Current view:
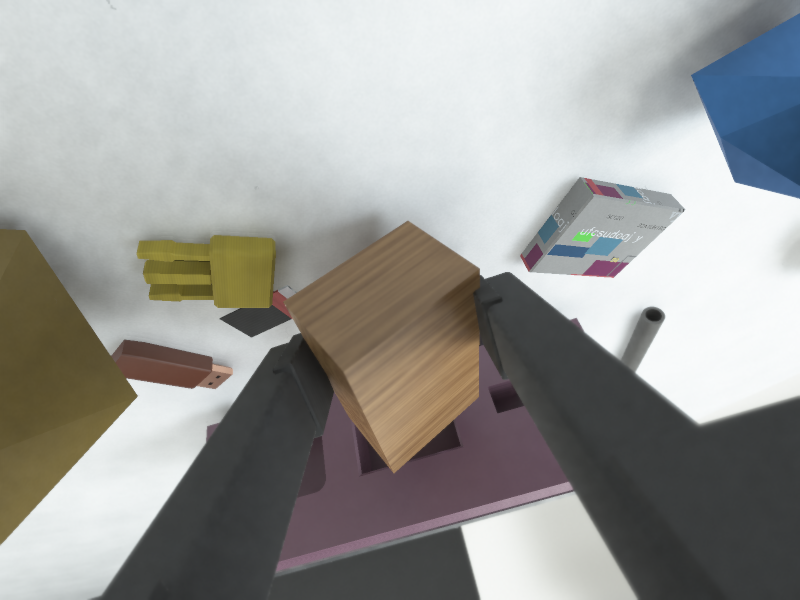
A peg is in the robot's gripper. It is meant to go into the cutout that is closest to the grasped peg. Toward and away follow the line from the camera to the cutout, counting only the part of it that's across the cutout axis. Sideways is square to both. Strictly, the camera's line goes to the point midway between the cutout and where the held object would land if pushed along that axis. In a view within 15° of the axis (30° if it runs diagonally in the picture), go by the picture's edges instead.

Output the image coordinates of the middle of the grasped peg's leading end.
[413, 407]

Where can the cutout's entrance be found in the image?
[403, 425]

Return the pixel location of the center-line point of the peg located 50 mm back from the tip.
[392, 330]

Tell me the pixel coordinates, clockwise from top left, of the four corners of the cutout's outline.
[351, 407], [441, 381], [460, 445], [361, 473]

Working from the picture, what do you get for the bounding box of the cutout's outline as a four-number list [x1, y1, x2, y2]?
[351, 381, 460, 473]

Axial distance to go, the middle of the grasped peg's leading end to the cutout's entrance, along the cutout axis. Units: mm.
21 mm

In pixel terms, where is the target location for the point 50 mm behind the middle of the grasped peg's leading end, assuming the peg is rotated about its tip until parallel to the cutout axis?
[382, 348]

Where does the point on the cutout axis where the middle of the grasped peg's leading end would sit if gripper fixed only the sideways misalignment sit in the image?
[392, 409]

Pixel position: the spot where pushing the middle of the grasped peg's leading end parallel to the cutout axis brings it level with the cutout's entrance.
[421, 423]

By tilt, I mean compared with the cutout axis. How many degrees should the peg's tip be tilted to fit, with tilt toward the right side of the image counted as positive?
6°

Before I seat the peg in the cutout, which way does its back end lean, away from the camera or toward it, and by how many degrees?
Away from the camera, by 4 degrees.

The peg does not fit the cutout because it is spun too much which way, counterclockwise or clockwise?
counterclockwise

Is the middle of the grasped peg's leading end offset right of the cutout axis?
Yes

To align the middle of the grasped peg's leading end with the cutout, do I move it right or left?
Left

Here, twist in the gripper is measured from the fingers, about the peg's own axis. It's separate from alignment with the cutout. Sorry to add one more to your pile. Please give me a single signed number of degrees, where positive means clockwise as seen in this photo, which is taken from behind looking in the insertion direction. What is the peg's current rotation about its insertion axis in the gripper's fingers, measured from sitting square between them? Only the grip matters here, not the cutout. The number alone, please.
-28
